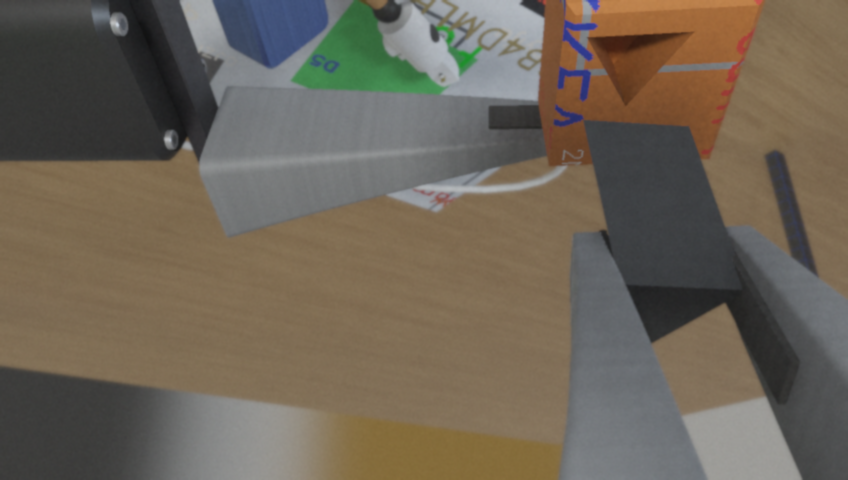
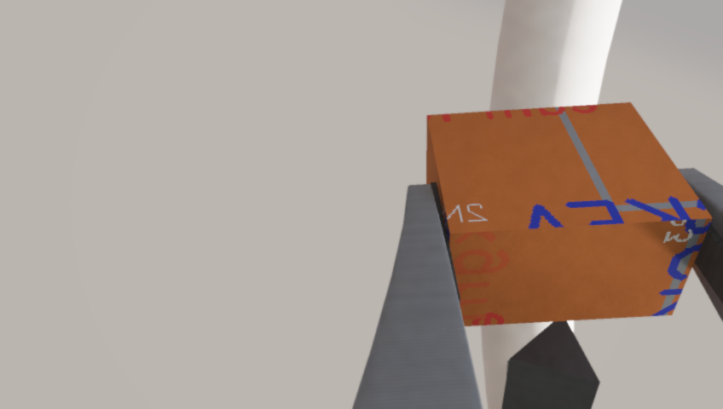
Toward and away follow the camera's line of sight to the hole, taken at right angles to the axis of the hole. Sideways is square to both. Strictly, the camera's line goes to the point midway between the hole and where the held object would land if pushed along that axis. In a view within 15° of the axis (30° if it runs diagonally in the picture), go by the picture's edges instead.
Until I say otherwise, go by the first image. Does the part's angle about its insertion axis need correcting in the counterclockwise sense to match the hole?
Yes.
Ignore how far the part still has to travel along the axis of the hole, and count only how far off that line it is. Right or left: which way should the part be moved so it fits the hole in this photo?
right
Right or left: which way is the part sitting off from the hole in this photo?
left
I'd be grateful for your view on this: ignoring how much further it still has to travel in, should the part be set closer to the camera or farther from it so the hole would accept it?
closer
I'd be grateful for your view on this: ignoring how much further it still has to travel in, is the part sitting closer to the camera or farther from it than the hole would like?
farther
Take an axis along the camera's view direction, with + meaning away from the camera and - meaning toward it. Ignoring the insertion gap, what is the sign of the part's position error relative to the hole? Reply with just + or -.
+
